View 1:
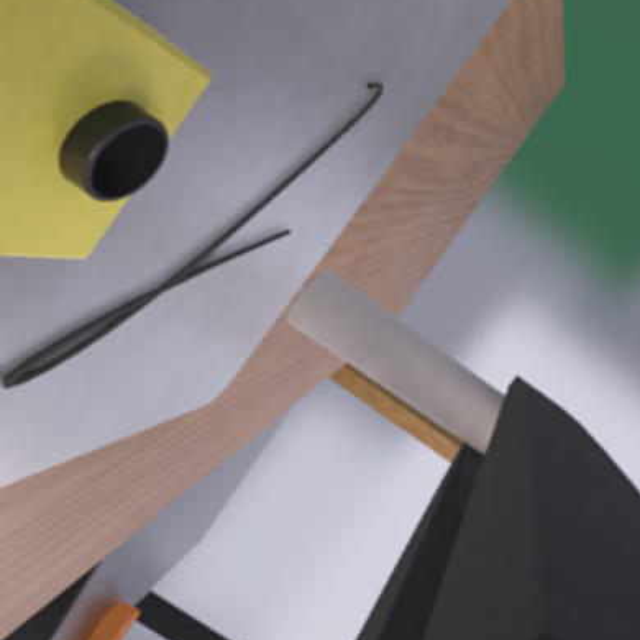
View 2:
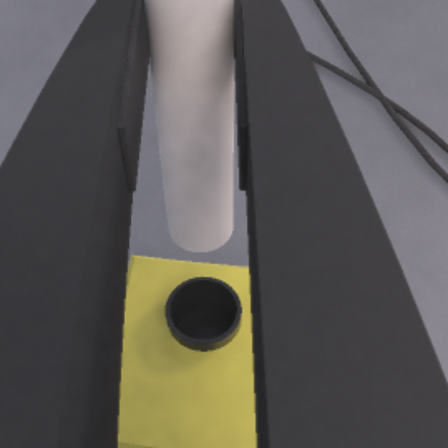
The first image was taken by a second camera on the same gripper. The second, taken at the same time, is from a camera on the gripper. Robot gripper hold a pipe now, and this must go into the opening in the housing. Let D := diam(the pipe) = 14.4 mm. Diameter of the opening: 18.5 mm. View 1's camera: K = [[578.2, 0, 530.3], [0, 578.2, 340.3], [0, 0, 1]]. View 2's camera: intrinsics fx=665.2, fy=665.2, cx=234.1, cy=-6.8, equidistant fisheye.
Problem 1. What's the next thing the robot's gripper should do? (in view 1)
Swing the pipe's rear end 5° towards the camera, pivoting on its leading end. Then slide it straight in.

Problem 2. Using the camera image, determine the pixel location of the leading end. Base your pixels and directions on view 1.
(307, 294)

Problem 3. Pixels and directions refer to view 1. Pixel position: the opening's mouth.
(130, 161)

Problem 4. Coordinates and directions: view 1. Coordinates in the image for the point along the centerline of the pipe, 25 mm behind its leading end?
(401, 360)

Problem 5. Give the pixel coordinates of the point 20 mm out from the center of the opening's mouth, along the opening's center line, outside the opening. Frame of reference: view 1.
(212, 221)

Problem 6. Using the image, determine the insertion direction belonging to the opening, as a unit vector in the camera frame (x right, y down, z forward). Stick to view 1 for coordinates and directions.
[-0.80, -0.59, -0.11]

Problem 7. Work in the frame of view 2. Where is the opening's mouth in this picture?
(203, 309)

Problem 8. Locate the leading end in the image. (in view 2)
(200, 225)

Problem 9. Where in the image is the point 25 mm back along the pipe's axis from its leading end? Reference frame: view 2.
(196, 150)

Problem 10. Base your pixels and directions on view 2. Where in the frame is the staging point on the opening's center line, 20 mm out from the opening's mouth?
(199, 278)

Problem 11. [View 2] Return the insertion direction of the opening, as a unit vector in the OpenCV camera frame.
[0.01, 0.77, 0.63]

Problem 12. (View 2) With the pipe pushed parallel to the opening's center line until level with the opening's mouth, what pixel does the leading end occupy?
(208, 306)

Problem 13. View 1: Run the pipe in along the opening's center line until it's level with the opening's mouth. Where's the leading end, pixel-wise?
(130, 167)
